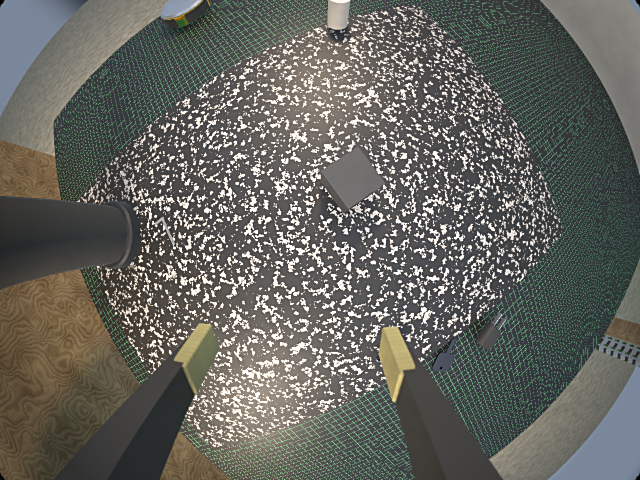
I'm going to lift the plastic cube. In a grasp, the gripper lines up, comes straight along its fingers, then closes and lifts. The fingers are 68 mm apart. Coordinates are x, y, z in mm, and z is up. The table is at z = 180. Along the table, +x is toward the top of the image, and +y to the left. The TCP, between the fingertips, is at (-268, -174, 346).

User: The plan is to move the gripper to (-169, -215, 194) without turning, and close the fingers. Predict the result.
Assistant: It's held firmly, and lifts cleanly.

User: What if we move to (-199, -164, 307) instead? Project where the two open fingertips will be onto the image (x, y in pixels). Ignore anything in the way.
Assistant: (225, 190) and (347, 187)

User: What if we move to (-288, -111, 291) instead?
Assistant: (171, 324) and (260, 334)

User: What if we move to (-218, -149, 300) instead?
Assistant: (206, 224) and (319, 222)

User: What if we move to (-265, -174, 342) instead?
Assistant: (218, 328) and (378, 331)
